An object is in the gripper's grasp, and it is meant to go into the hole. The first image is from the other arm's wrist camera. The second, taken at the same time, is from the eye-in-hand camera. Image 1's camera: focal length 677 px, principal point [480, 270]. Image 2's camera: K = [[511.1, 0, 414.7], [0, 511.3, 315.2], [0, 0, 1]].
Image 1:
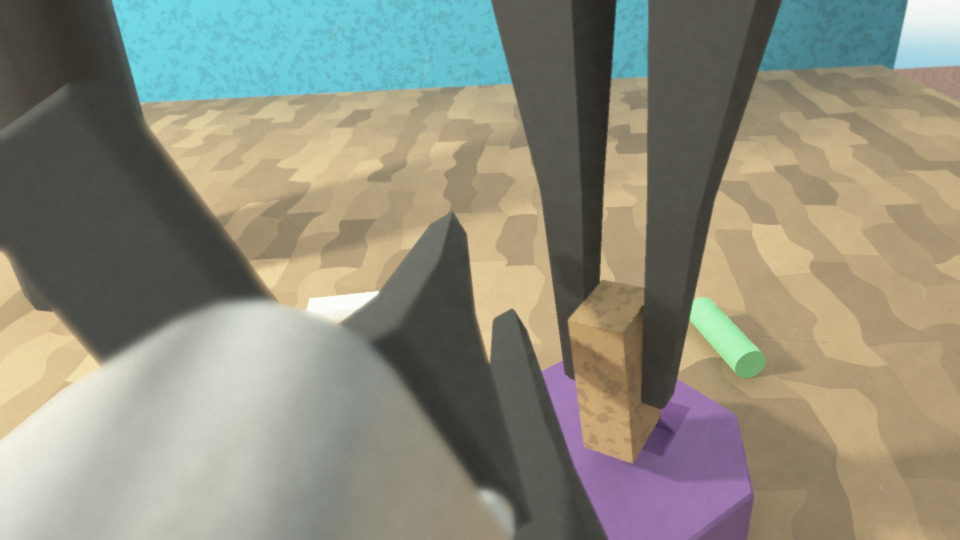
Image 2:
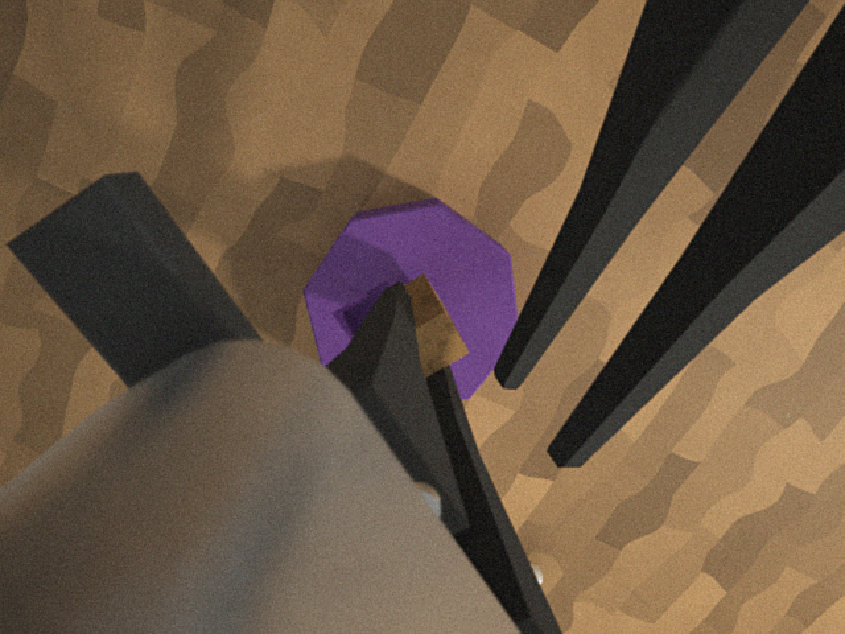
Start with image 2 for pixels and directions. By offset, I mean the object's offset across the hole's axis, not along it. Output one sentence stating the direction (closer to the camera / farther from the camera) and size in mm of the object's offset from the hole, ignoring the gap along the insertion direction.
The object is 10.0 mm closer to the camera.

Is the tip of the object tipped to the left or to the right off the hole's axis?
Left

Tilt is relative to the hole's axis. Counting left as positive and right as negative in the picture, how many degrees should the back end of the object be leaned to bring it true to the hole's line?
6°

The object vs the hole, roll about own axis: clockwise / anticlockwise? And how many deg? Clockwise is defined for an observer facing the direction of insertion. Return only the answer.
Clockwise, 1 degree
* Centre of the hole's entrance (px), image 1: [645, 420]
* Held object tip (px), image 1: [622, 431]
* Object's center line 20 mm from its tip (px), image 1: [617, 376]
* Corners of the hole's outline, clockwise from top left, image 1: [630, 389], [690, 407], [662, 457], [599, 434]
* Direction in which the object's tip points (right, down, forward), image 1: [0.17, 0.85, 0.50]
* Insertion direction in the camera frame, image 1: [0.07, 0.88, 0.47]
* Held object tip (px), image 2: [411, 303]
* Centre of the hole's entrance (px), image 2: [372, 317]
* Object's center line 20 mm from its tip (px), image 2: [417, 322]
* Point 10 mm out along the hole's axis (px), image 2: [370, 326]
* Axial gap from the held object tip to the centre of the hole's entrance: 8.1 mm
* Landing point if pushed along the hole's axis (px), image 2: [411, 297]
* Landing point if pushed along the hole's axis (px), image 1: [621, 453]
